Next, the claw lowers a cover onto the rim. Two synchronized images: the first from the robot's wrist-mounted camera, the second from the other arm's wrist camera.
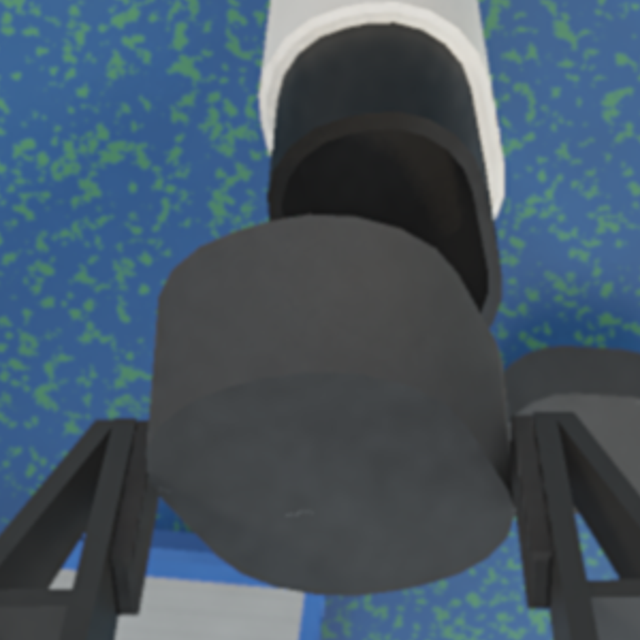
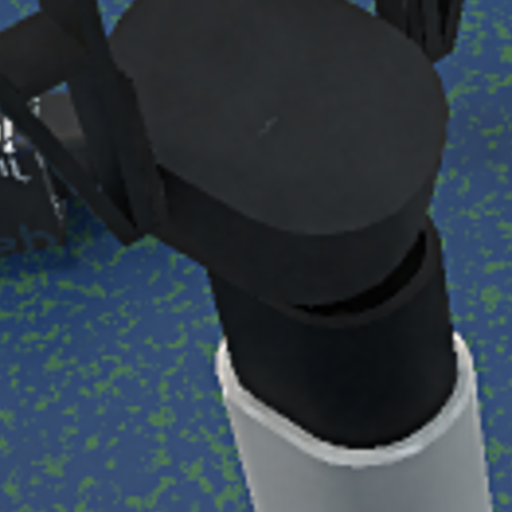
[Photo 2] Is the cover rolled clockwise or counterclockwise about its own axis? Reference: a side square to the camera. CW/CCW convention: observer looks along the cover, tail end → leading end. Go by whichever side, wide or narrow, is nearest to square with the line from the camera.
Clockwise

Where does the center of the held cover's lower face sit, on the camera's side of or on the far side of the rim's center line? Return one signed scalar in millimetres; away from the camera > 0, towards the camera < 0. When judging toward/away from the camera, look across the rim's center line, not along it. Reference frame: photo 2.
-2.5

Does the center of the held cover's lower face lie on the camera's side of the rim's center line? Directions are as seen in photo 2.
Yes

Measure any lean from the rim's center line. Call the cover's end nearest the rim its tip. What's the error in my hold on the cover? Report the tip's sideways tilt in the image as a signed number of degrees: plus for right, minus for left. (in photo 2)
-9°

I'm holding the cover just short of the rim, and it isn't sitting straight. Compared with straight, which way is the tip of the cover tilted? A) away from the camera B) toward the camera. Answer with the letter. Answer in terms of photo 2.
A

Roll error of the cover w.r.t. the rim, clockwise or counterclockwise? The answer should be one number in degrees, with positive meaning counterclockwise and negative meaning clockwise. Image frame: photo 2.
11

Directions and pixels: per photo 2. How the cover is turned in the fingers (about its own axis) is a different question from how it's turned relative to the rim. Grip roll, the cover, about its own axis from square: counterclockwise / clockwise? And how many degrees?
21 degrees counterclockwise
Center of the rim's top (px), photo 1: (386, 249)
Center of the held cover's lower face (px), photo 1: (334, 342)
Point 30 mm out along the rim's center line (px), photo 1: (393, 483)
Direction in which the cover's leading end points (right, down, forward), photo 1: [-0.02, -0.80, 0.61]
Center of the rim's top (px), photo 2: (319, 239)
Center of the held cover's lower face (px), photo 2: (268, 170)
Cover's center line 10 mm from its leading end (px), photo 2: (274, 110)
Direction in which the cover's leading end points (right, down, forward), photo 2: [-0.19, 0.48, 0.86]
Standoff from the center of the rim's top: 12.2 mm
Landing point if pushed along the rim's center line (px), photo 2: (289, 265)
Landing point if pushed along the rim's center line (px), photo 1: (336, 258)

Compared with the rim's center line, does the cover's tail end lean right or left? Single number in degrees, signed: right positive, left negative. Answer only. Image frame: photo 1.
1

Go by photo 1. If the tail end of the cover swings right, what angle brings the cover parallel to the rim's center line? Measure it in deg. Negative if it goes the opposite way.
-1
